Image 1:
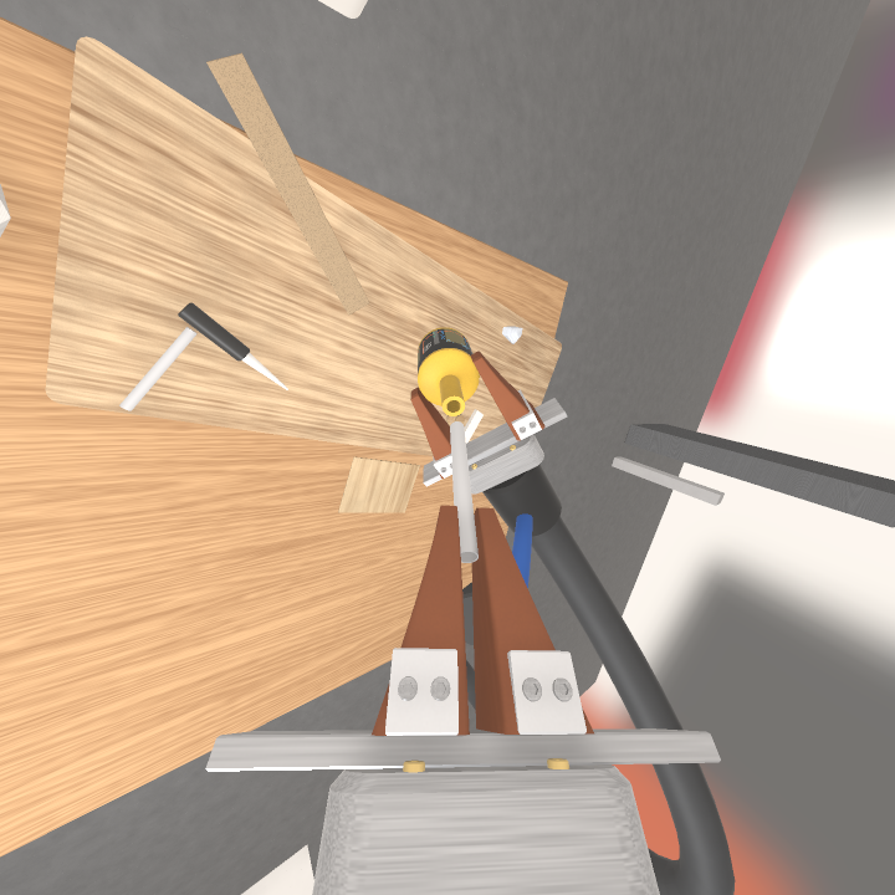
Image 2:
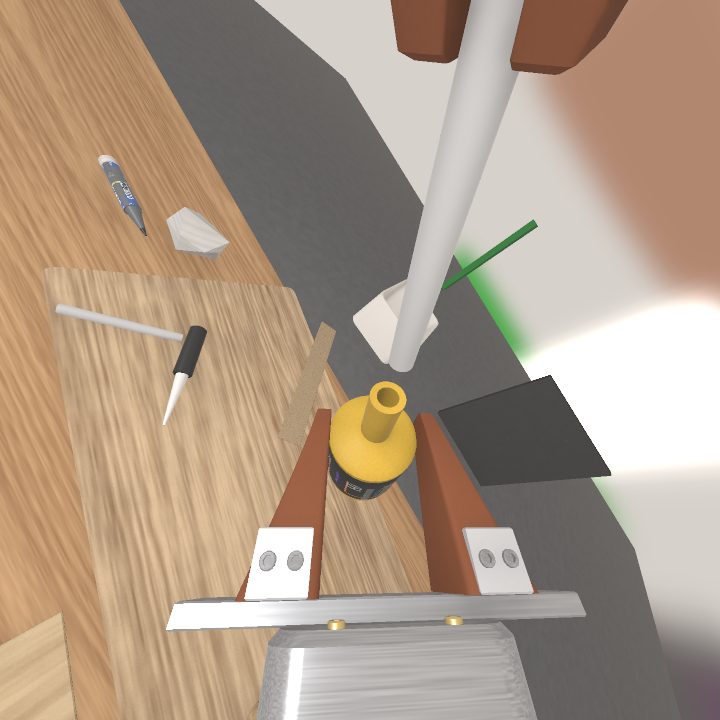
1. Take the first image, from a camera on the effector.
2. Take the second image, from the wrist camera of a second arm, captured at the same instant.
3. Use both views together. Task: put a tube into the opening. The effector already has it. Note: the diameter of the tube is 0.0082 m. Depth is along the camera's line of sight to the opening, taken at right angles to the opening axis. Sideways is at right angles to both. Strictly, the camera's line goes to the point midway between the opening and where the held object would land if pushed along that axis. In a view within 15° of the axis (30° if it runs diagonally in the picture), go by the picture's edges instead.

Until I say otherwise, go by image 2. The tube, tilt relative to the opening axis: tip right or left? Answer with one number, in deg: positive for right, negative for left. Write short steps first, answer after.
Tip at (401, 362)
50 mm back along its center line: (453, 184)
If it were straight, that would be at (469, 186)
The difference has a component of 16.4 px left
At about 5.84 px/mm, that's 16.4 / 5.84 = 2.8 mm
Its rear end leans asin(2.8 / 50) = 3° that way, so its tip points right
So: +3
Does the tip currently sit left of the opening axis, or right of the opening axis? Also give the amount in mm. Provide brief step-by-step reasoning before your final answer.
Tip at (401, 362), opening at (388, 397)
Gap along the axis ≈ 23.3 mm
Pushed straight in, it lands at (387, 397)
Its miss has a component of 0.7 px left
Scale that way ≈ 2.53 px/mm
Offset = 0.7 / 2.53 = 0.3 mm
So: 0.3 mm left
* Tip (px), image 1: (457, 427)
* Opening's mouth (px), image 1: (453, 406)
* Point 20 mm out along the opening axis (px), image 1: (456, 423)
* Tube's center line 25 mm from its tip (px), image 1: (459, 455)
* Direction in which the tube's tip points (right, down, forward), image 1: [-0.02, -0.63, 0.78]
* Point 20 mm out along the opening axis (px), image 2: (399, 367)
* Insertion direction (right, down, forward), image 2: [-0.11, 0.61, 0.78]
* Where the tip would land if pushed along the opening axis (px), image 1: (453, 406)
